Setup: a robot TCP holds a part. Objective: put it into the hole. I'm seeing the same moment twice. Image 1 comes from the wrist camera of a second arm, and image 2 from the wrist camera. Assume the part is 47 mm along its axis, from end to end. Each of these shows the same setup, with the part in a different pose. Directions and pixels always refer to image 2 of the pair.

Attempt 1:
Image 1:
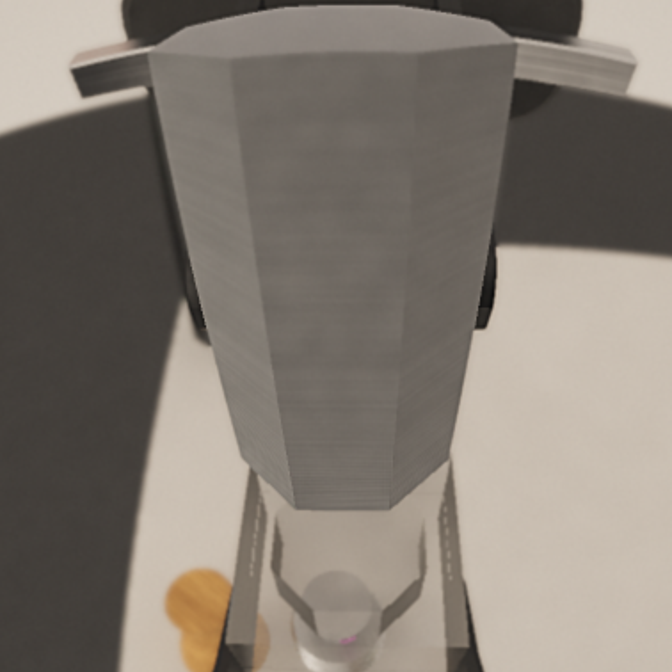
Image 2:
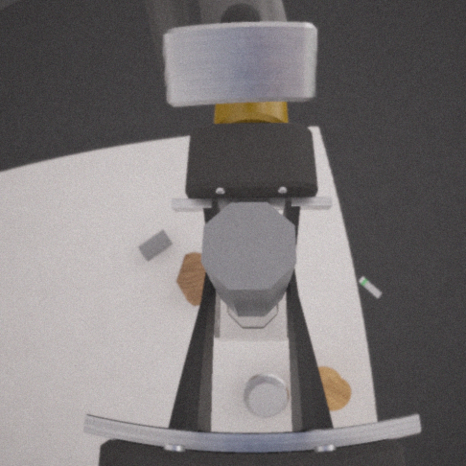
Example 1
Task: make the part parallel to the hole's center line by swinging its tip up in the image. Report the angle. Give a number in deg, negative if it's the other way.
0
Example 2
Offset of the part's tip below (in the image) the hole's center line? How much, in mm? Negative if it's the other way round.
0.0
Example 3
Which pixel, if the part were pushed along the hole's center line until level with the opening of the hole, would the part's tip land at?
(252, 301)
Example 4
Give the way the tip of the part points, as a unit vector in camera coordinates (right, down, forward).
[-0.01, 0.43, 0.90]

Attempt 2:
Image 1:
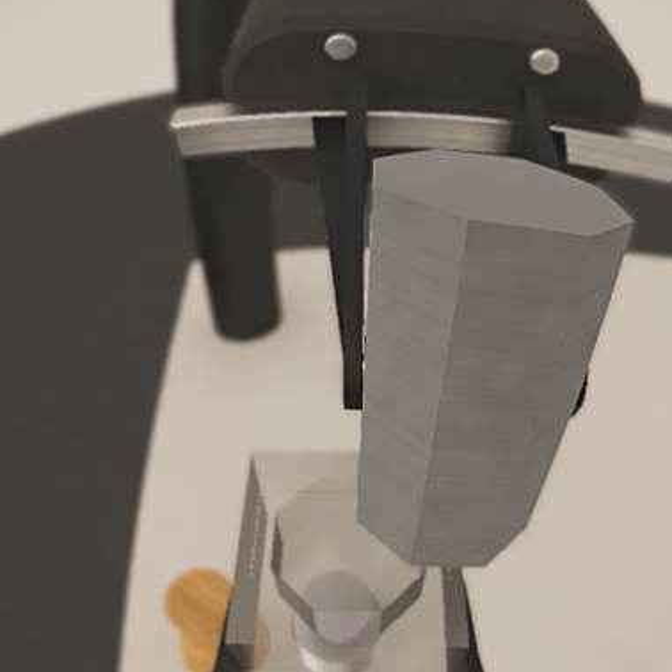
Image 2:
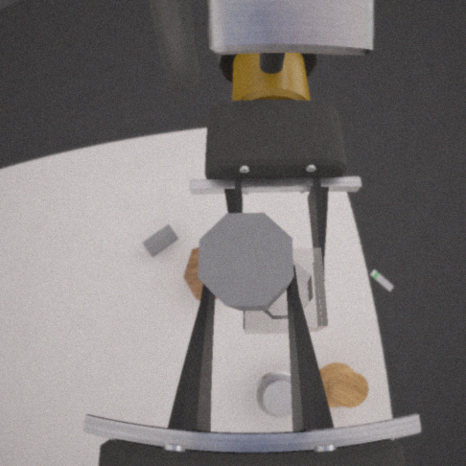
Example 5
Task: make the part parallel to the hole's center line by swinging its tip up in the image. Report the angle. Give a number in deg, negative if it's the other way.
-8
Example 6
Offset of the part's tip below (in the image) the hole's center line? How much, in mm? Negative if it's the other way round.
0.4
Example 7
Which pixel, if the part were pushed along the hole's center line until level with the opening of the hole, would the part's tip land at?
(253, 288)
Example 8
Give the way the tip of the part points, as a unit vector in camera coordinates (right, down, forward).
[0.03, 0.30, 0.95]

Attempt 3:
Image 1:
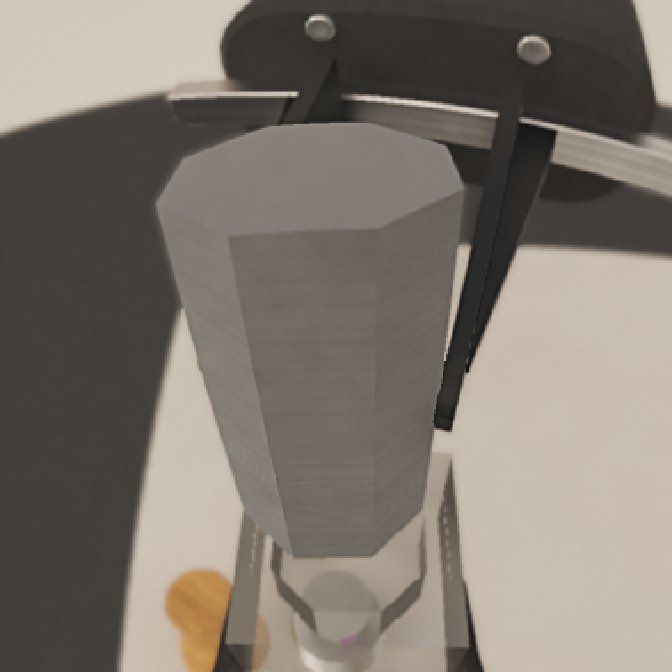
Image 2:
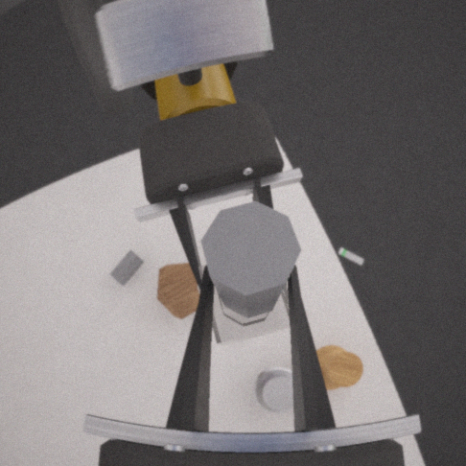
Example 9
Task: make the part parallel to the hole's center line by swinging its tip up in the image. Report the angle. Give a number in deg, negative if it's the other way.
-1
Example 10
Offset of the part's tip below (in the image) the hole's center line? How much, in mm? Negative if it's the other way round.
0.1
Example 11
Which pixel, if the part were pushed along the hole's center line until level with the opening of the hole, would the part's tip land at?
(251, 294)
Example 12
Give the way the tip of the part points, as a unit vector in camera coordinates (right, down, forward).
[-0.03, 0.41, 0.91]

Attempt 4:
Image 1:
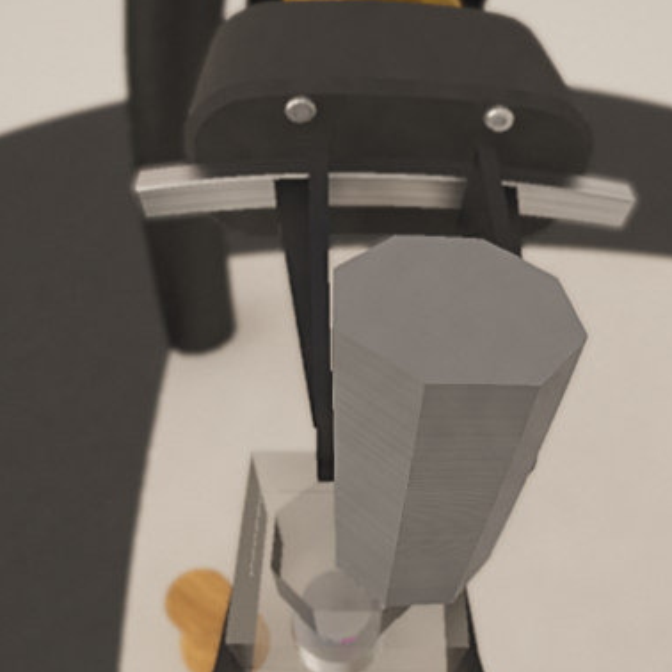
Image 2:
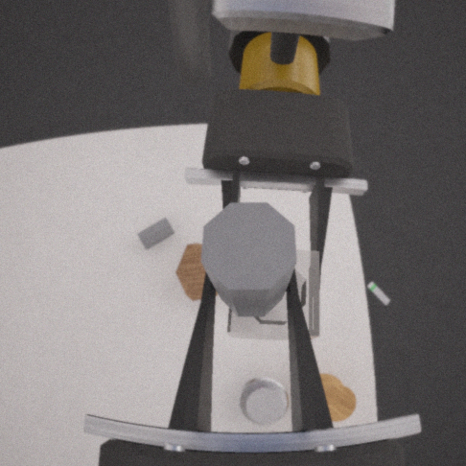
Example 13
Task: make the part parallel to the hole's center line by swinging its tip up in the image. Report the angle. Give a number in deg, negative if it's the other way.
-1
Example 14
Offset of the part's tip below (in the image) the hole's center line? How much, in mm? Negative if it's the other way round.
-0.8
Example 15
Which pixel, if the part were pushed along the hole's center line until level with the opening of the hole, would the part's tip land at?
(251, 288)
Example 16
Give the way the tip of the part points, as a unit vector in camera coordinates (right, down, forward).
[-0.01, 0.43, 0.90]
